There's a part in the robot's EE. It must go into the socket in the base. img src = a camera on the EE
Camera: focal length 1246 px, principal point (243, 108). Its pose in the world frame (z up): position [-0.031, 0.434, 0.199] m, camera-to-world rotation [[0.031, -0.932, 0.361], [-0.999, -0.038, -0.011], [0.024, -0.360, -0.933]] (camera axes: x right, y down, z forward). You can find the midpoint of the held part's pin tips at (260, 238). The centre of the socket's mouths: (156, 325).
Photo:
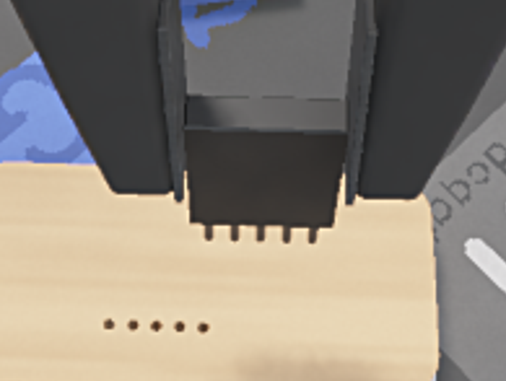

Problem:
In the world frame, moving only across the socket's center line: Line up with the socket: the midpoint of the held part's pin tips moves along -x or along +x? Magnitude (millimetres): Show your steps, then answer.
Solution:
Move right ≈ -14.7 mm, along [0.04, -1.00, -0.01]
Move farther from the camera ≈ -4.3 mm, along [0.99, 0.04, -0.16]
x: -14.7 × 0.04 + -4.3 × 0.99 = -4.8 mm
So: -x, 4.8 mm
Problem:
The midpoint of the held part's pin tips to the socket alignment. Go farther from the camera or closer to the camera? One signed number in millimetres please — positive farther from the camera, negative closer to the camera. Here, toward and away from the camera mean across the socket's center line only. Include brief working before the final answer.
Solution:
Tip at (260, 238), socket at (156, 325)
Gap along the axis ≈ 22.3 mm
Pushed straight in, it lands at (254, 298)
Its miss has a component of 27.1 px farther from the camera
Scale that way ≈ 6.3 px/mm
Offset = 27.1 / 6.3 = 4.3 mm
So: -4.3
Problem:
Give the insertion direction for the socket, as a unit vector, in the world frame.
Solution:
[-0.16, 0.00, -0.99]
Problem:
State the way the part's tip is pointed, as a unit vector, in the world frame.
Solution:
[-0.16, -0.02, -0.99]
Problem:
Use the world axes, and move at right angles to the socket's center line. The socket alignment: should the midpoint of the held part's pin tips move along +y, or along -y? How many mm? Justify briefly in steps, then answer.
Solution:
Move right ≈ -14.7 mm, along [0.04, -1.00, -0.01]
Move farther from the camera ≈ -4.3 mm, along [0.99, 0.04, -0.16]
y: -14.7 × -1.0 + -4.3 × 0.04 = 14.5 mm
So: +y, 14.5 mm
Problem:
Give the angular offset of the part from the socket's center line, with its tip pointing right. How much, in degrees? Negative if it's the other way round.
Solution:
+1
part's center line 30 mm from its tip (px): (265, 130)
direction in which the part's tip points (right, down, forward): [-0.01, 0.50, 0.87]
